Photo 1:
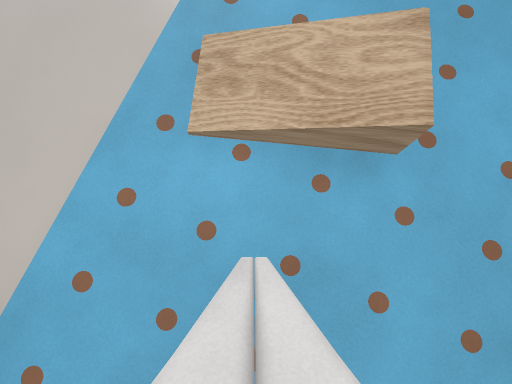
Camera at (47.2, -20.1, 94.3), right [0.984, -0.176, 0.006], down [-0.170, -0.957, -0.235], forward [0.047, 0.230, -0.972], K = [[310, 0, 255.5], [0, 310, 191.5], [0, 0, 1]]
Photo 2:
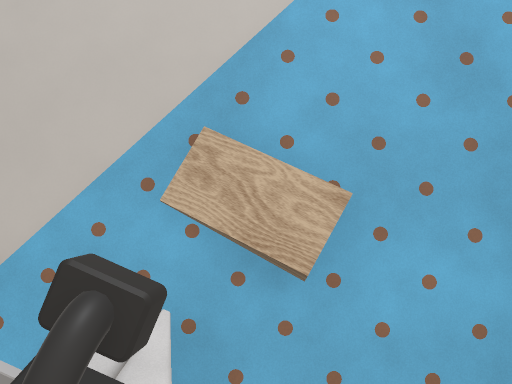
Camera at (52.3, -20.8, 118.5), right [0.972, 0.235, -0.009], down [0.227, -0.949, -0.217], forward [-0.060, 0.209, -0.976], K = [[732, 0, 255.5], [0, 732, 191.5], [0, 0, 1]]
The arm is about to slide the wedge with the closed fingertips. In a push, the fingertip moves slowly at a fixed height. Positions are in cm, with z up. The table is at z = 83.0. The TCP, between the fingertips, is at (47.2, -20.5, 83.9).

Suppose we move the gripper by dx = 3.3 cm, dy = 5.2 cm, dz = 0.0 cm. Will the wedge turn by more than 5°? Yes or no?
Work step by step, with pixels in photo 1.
The push goes from (254, 277) to (318, 115).
In photo 1, it goes mostly up.
The center of mass is at (327, 84).
The push's line passes through the center of mass.
Pushing up, through the center of mass, slides it with almost no turn.
Answer: No
